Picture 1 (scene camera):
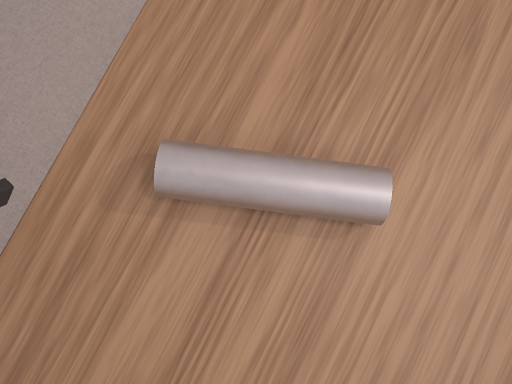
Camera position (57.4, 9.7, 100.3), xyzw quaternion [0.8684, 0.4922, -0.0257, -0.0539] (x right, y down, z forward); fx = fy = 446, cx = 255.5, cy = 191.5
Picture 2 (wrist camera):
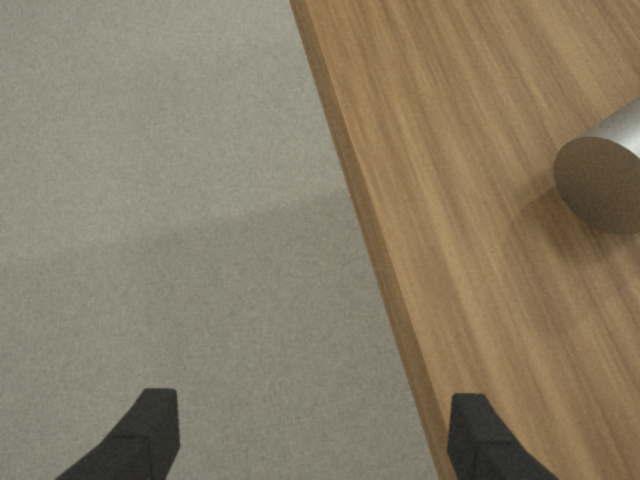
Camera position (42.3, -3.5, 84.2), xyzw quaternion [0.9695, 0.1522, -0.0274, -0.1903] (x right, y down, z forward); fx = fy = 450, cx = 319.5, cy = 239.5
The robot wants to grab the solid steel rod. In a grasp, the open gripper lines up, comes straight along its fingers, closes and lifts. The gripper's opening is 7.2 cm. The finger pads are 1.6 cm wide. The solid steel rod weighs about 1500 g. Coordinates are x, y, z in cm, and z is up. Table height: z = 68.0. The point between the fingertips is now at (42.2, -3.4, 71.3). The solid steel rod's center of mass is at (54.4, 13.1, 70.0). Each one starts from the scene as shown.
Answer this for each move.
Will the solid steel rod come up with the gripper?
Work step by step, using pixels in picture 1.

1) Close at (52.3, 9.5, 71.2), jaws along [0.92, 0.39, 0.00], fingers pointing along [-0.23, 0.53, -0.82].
Open fingertips: (166, 149) and (254, 213)
Their height above the table: 3.2 cm
Way in: a finger hits the solid steel rod at (157, 154).
Answer: No

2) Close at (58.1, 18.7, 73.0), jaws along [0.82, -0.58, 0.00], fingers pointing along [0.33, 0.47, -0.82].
Open fingertips: (379, 238) and (384, 123)
Their height above the table: 5.0 cm
Way in: clear.
Between the pads: nothing. They close 0.7 cm short of it.
Answer: No

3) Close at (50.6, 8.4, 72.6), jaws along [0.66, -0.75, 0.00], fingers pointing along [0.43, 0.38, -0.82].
Open fingertips: (159, 218) and (196, 110)
Their height above the table: 4.6 cm
Way in: clear.
Between the pads: nothing. They close 0.2 cm short of it.
Answer: No

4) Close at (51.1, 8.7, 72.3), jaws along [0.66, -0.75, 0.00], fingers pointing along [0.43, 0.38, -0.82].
Open fingertips: (168, 221) and (205, 115)
Their height above the table: 4.3 cm
Way in: clear.
The fingers overlap it by 0.2 cm from their tips.
They meet a corner or a slope.
That's too steep for friction to hold.
Answer: No

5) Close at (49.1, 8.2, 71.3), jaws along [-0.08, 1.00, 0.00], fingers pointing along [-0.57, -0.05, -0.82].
Open fingertips: (122, 181) and (212, 118)
Their height above the table: 3.3 cm
Way in: clear.
The fingers overlap it by 1.4 cm from their tips.
They meet a corner or a slope.
That's too steep for friction to hold.
Answer: No
